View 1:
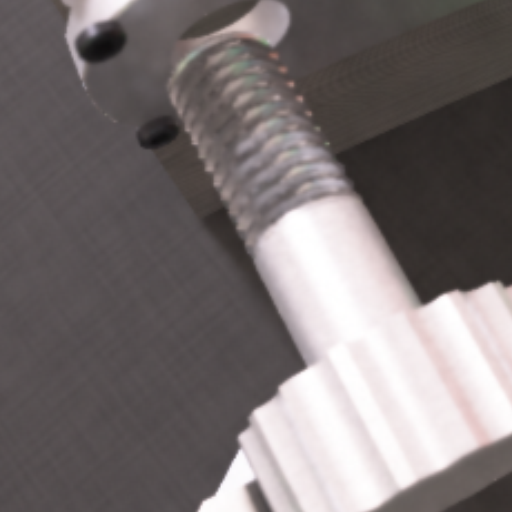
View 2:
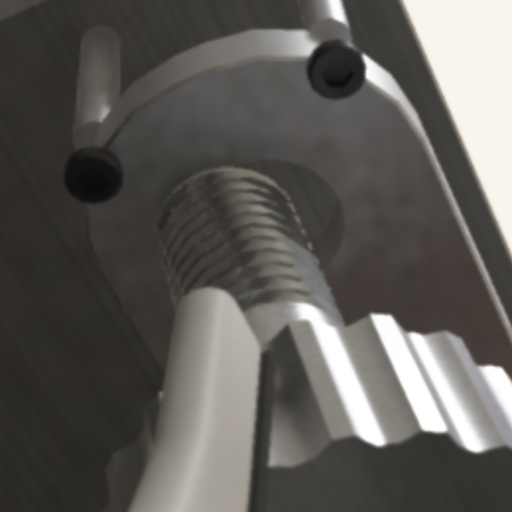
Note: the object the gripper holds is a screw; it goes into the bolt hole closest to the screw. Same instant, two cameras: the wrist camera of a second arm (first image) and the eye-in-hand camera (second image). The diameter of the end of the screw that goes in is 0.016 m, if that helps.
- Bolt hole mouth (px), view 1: [230, 40]
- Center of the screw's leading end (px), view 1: [219, 68]
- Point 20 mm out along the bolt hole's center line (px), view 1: [290, 161]
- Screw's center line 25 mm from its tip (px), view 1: [296, 209]
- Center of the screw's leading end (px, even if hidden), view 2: [225, 226]
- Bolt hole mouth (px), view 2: [268, 227]
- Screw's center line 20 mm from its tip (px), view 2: [258, 321]
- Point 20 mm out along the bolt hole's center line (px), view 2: [281, 326]
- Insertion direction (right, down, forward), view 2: [-0.11, -0.53, 0.84]
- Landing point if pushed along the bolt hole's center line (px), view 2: [224, 221]
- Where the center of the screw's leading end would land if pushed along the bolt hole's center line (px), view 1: [216, 62]
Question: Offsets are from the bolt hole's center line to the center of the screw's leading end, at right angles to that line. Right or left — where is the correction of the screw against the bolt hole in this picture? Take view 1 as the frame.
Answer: Right
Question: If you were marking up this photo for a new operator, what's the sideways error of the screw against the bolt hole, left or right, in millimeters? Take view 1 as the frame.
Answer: Left, 3 mm
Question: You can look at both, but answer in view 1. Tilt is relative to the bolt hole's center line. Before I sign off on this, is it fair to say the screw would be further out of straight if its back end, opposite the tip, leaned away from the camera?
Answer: No
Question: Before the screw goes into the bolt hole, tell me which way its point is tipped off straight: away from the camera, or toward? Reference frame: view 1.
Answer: Away
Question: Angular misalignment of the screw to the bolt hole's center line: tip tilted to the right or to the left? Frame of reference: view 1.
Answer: Left
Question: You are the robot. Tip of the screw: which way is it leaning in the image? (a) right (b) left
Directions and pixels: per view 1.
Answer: b
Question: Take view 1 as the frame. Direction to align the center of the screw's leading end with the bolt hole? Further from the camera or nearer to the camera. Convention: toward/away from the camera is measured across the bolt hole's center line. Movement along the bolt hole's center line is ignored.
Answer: Nearer
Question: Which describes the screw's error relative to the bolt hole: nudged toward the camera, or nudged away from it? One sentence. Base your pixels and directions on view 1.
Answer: It's nudged away from the camera.
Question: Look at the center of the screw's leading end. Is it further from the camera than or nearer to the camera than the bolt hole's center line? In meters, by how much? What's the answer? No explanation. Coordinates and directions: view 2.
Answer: Nearer, 0.001 m
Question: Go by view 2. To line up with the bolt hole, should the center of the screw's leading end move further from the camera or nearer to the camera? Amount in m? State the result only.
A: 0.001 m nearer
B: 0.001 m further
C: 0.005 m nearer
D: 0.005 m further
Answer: B
